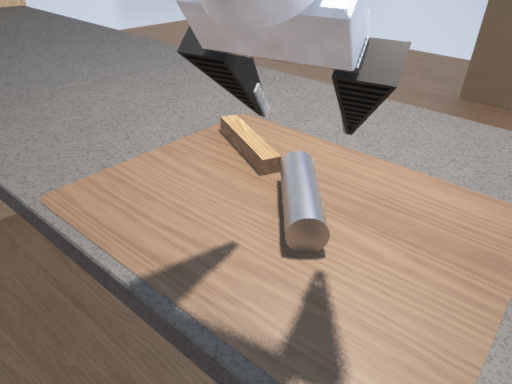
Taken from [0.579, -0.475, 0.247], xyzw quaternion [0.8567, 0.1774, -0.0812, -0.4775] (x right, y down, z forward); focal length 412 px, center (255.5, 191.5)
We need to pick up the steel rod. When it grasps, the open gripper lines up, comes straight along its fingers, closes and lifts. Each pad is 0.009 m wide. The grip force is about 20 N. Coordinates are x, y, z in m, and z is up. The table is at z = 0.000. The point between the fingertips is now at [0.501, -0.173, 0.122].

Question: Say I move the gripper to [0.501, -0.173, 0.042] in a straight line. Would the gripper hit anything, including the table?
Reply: No
